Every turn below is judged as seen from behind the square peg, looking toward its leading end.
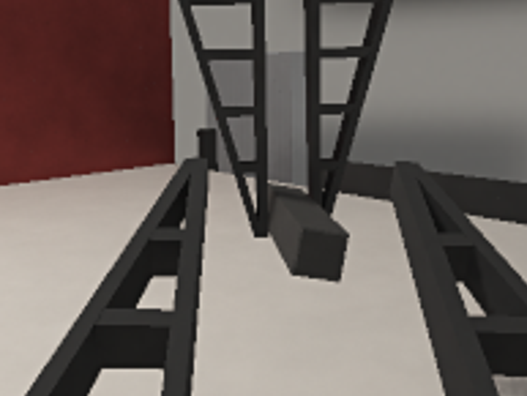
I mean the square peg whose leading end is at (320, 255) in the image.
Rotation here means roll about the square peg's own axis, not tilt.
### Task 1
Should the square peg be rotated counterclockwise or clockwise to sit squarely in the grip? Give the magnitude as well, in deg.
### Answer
12° clockwise
